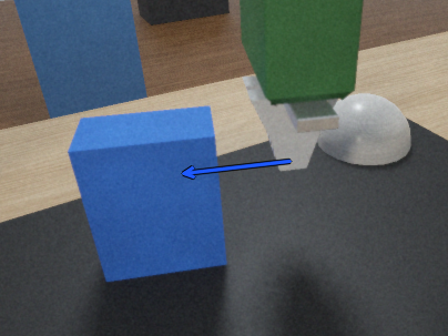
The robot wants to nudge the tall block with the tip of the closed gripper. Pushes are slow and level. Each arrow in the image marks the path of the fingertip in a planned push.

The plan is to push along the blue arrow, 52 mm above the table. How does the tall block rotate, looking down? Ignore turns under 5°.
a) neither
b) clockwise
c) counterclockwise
a

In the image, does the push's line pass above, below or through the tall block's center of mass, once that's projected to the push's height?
Through it

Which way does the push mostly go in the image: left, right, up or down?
left
